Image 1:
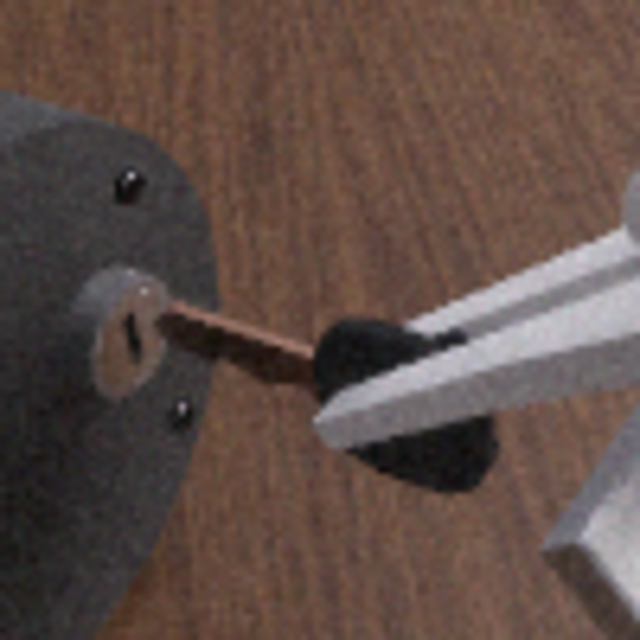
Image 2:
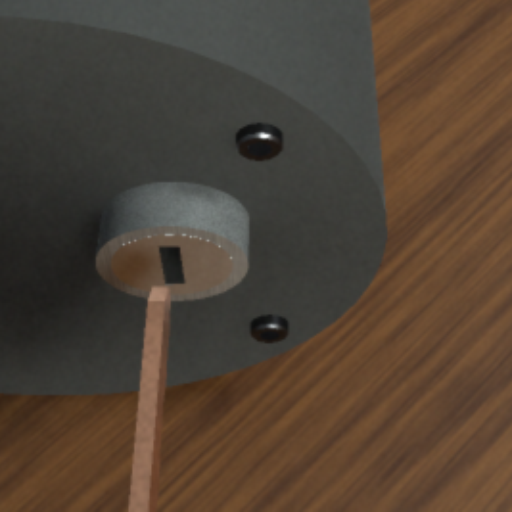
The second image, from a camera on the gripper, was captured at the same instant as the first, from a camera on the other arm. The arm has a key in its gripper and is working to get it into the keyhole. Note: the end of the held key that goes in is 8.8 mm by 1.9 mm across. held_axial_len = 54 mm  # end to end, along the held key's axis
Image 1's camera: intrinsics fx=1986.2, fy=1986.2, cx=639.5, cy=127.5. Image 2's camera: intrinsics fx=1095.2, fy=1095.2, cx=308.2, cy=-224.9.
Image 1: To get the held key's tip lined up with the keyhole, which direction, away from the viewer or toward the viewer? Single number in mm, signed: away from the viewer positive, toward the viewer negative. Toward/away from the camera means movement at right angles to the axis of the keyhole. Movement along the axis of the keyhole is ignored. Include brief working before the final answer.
Image 1: tip at [159, 322], keyhole at [133, 338]
Image 2: tip at [161, 292], keyhole at [172, 265]
Let g be the gap along the axis, d the offset away from image 1's camera, and s the offset downward in image 1
s ≈ -3.4 mm
In image 1 it looks 2.6 mm out along the axis: 0.84 g + 0.54 d = 2.6
In image 2 it looks -1.0 mm across the axis (right is positive): 0.71 d - 0.7 s = -1.0
Solving: g = 6.2 mm, d = -4.8 mm
Answer: 4.8
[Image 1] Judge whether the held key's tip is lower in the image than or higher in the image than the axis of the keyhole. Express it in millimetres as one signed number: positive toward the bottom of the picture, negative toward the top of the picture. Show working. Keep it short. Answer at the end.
Tip at [159, 322], keyhole at [133, 338]
Gap along the axis ≈ 6.1 mm
Pushed straight in, it lands at [124, 310]
Its miss has a component of 23.8 px toward the top of the picture
Scale that way ≈ 7.05 px/mm
Offset = 23.8 / 7.05 = 3.4 mm
Answer: -3.4
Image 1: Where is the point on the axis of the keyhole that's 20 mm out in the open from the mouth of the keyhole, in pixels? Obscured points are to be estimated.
[247, 378]
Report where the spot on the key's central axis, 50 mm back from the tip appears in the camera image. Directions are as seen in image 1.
[465, 427]
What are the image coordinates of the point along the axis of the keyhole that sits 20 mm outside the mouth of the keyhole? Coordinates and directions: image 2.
[158, 447]
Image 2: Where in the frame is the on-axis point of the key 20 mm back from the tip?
[144, 492]
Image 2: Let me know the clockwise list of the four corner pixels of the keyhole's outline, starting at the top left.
[158, 246], [179, 245], [185, 283], [165, 284]
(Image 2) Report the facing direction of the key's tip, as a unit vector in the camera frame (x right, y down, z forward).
[-0.02, -0.63, 0.77]
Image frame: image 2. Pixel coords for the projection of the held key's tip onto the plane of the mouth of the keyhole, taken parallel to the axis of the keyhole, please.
[165, 241]
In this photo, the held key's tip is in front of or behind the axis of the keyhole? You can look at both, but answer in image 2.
In front
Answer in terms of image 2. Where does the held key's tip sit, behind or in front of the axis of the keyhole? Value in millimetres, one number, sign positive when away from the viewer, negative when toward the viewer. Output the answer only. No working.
-5.7
